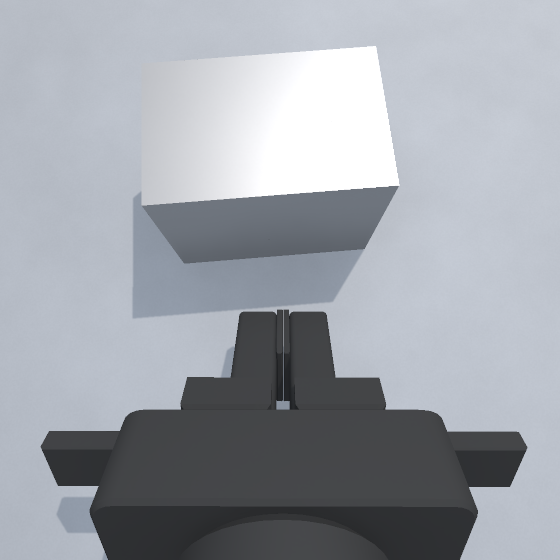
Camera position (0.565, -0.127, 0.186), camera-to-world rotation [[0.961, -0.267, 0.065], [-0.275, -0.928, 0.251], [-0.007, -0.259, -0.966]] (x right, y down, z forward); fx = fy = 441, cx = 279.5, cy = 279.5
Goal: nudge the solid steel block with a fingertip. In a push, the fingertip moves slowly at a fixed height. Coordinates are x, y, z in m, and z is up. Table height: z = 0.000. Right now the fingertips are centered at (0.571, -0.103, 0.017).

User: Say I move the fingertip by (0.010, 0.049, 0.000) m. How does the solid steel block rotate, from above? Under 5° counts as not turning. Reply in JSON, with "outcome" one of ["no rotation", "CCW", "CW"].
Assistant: {"outcome": "no rotation"}

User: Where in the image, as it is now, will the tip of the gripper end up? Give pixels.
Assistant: (272, 212)
